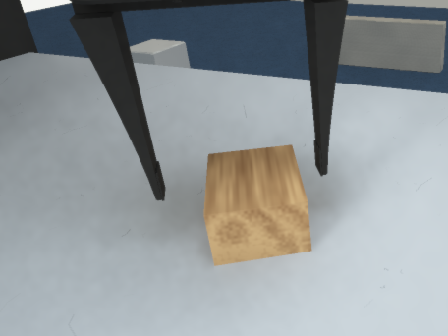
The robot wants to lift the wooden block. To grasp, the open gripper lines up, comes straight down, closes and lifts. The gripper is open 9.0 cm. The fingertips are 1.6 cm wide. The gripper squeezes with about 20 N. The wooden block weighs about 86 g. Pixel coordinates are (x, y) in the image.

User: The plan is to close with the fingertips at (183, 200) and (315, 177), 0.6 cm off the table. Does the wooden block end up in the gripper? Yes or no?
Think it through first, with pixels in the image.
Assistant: Way in: clear.
The fingers overlap it by 2.8 cm from their tips.
Width at the pads: 5.4 cm
Once gripped, the pads press on it head-on.
Weight: about 86 g
Center of mass: (256, 199), 3.6 cm horizontally from the middle of where it's gripped
The pads can hold that.
Answer: Yes
